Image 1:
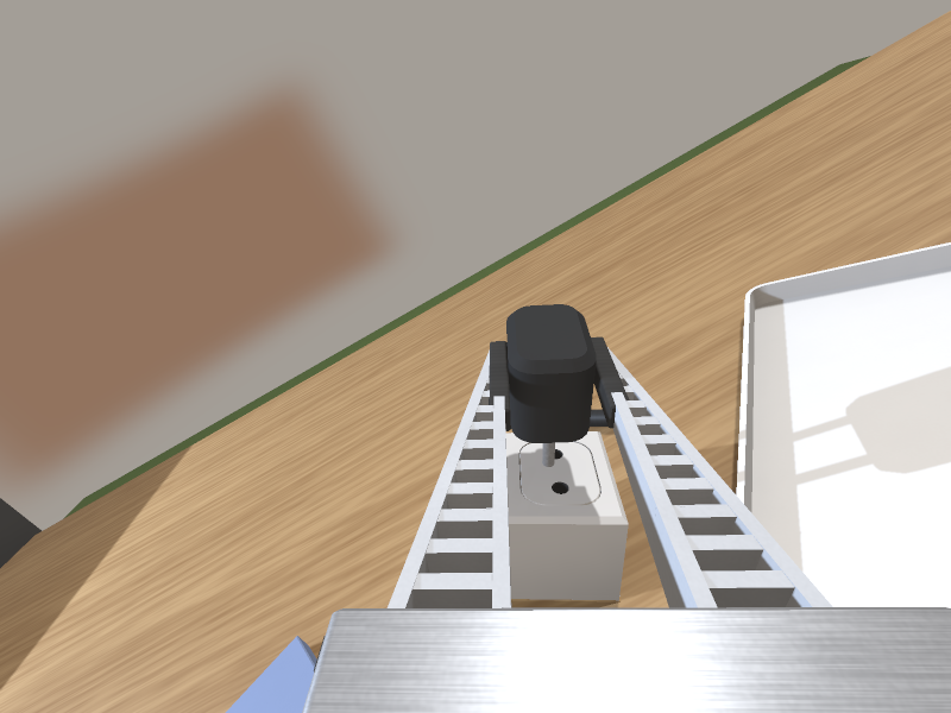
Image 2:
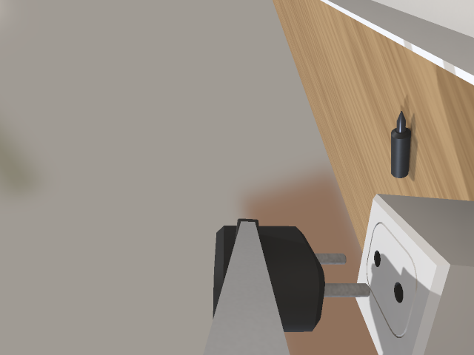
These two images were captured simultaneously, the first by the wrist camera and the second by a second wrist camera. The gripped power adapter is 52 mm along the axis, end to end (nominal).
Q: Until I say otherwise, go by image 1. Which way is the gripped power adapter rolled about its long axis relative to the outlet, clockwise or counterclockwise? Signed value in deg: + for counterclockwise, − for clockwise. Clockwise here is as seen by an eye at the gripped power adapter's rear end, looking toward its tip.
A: +1
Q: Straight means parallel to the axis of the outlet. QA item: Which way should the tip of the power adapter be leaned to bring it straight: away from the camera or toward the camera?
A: The tip should be leaned 9° toward the camera.
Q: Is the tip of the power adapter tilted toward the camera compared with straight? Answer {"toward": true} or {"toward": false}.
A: {"toward": false}
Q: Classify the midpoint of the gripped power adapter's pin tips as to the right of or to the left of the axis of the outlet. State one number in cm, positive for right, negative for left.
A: -0.46
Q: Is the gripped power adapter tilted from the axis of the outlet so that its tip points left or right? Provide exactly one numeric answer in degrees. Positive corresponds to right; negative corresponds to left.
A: -1
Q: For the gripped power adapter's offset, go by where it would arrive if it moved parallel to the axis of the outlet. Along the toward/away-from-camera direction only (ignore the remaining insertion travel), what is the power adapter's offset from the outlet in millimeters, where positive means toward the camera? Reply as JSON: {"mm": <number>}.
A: {"mm": -4.3}
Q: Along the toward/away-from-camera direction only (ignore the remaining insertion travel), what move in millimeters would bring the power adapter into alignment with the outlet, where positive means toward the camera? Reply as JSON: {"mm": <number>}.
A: {"mm": 4.3}
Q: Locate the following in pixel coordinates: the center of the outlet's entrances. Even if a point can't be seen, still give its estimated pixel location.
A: (557, 470)
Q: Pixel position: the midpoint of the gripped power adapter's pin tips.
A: (545, 443)
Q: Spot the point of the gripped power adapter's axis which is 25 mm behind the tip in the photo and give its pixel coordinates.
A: (547, 395)
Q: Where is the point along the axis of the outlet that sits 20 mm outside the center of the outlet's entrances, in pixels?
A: (558, 427)
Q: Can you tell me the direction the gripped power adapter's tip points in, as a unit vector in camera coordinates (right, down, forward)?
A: [0.08, 0.80, 0.59]
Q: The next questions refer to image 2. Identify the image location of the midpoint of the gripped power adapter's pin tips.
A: (355, 273)
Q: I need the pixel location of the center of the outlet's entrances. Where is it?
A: (386, 273)
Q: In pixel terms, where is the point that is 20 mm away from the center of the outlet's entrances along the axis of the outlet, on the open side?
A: (328, 267)
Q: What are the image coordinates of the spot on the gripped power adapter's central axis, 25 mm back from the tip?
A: (289, 273)
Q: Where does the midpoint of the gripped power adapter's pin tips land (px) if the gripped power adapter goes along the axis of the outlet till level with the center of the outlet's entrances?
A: (379, 275)
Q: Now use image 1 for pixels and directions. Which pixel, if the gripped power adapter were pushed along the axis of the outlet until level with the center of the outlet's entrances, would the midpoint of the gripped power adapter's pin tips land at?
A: (545, 462)
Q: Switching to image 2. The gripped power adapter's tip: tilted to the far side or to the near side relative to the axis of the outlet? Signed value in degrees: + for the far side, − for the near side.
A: +8
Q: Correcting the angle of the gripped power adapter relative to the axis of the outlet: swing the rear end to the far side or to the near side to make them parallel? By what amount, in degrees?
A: 8° to the far side
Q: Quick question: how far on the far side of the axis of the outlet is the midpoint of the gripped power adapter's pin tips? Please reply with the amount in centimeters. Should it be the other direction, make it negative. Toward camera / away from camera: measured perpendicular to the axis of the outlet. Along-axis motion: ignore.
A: +0.62
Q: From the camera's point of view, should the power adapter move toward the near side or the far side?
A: Toward the near side.
